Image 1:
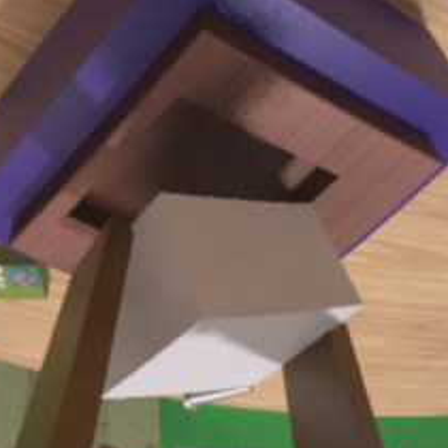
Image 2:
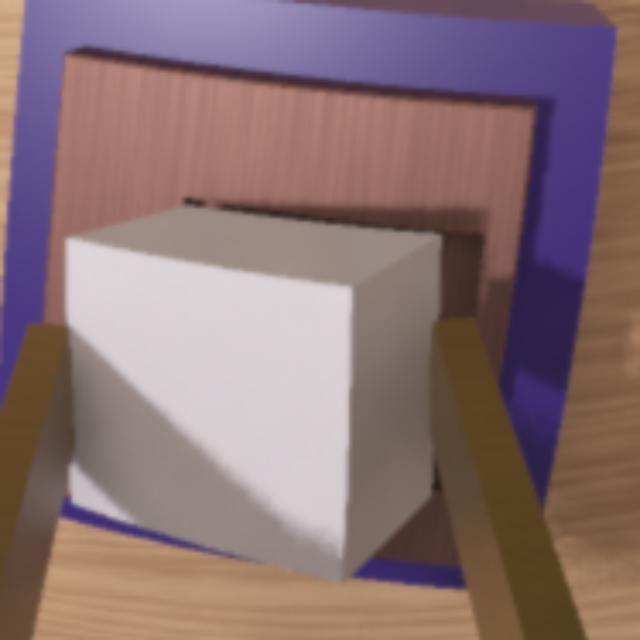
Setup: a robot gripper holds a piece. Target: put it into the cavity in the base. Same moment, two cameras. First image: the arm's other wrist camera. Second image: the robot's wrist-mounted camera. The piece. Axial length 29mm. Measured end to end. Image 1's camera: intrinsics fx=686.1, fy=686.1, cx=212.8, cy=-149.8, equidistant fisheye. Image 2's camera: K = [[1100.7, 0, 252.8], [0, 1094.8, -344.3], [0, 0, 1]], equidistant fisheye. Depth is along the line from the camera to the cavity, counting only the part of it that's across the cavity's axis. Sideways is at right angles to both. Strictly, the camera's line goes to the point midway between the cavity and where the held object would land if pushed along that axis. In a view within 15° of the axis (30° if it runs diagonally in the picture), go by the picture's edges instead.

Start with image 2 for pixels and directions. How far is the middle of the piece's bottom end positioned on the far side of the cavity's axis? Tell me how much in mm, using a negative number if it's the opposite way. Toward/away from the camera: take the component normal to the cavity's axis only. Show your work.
Image 2: leading end at (304,350), cavity at (315,352)
Image 1: leading end at (192,249), cavity at (202,200)
Let g be the gap along the axis, d the offset away from image 2's camera, and s the offset to the right in image 2
s ≈ -1.7 mm
In image 2 it looks 0.3 mm out along the axis: 0.42 g + 0.91 d + 0.01 s = 0.3
In image 1 it looks 11.8 mm out along the axis: 0.72 g - 0.38 d - 0.57 s = 11.8
Solving: g = 12.2 mm, d = -5.3 mm
Final answer: -5.3
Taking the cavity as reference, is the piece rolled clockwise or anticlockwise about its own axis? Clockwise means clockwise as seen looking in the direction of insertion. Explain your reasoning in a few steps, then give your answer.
Across its leading end, its midline runs from (302,469) to (306,221)
Matched to the cavity, that would run from (289,466) to (320,223)
So it's rolled about 6° anticlockwise
Final answer: Anticlockwise
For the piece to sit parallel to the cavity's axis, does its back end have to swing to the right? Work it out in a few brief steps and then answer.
Leading end at (304,350)
20 mm back along its center line: (234,391)
If it were straight, that would be at (277,404)
The difference has a component of 44.9 px to the left
At about 7.46 px/mm, that's 44.9 / 7.46 = 6.0 mm
Its back end leans asin(6.0 / 20) = 17° that way, so its leading end points to the right
Final answer: Yes
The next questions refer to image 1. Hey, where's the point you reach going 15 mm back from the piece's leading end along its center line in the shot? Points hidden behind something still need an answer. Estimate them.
(212,303)
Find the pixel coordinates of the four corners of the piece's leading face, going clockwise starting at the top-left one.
(160,191), (311,203), (216,291), (73,287)
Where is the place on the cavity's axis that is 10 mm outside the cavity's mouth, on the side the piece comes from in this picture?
(205,230)
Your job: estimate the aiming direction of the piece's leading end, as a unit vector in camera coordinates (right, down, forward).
[-0.31, -0.46, 0.83]
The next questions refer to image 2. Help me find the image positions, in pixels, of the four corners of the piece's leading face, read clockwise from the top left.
(186,205), (441,234), (432,494), (185,441)
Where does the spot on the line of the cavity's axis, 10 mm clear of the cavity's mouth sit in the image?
(304,376)
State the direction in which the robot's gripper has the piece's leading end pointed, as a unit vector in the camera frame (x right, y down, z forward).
[0.50, 0.25, 0.83]
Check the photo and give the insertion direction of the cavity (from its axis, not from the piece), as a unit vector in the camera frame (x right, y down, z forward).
[0.22, 0.23, 0.95]
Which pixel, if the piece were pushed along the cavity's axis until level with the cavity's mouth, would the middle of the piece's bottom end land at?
(317,322)
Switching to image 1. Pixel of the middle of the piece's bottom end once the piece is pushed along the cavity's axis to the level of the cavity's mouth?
(189,213)
